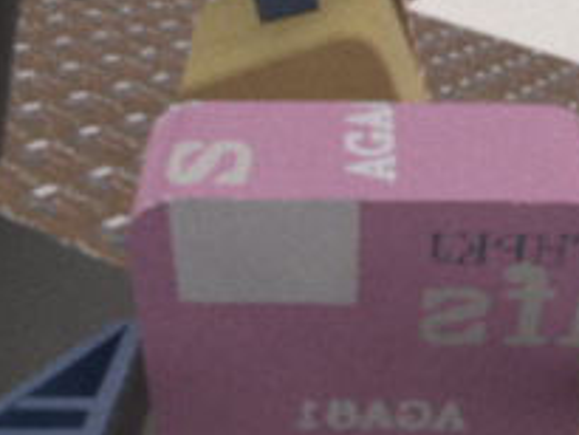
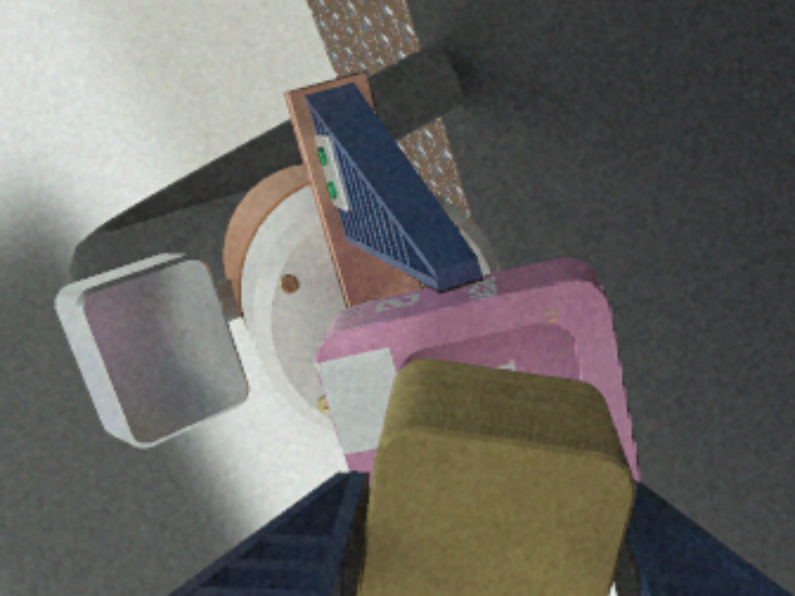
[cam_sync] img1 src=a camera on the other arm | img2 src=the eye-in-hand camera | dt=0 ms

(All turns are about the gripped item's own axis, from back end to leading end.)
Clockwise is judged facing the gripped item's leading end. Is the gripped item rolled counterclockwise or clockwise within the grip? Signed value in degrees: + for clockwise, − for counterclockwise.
-7

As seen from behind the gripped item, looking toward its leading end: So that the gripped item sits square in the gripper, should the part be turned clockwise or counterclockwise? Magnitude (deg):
7° counterclockwise

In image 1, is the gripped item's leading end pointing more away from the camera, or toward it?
Toward

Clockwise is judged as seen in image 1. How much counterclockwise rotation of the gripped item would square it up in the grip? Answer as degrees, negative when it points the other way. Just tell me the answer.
-7
